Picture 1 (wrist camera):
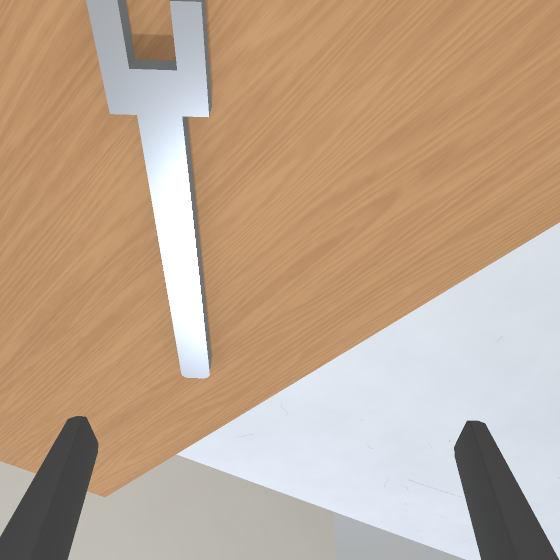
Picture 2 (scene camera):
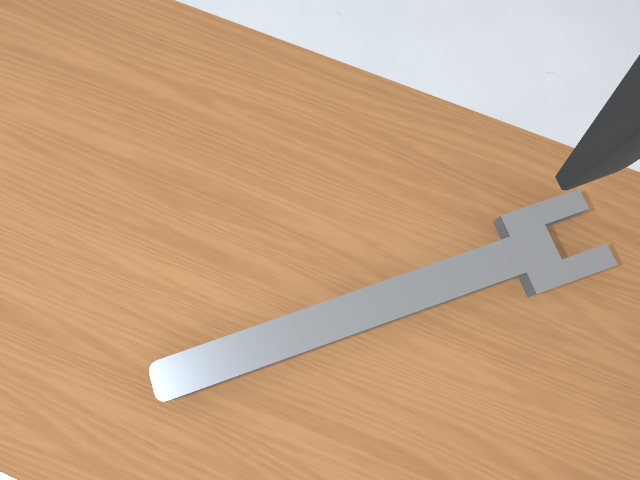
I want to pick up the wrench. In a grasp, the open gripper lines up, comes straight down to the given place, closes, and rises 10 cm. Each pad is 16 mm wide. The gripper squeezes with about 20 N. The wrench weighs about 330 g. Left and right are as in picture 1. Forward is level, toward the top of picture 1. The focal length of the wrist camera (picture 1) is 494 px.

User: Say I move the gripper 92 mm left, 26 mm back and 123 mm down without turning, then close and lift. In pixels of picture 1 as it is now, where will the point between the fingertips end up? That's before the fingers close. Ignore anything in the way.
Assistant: (84, 226)

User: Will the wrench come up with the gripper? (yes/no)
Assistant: no

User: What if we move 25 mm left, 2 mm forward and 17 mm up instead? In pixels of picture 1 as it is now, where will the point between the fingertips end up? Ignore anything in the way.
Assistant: (165, 493)

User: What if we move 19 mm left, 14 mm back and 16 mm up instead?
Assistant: (199, 518)

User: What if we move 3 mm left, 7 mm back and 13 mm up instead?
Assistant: (263, 496)
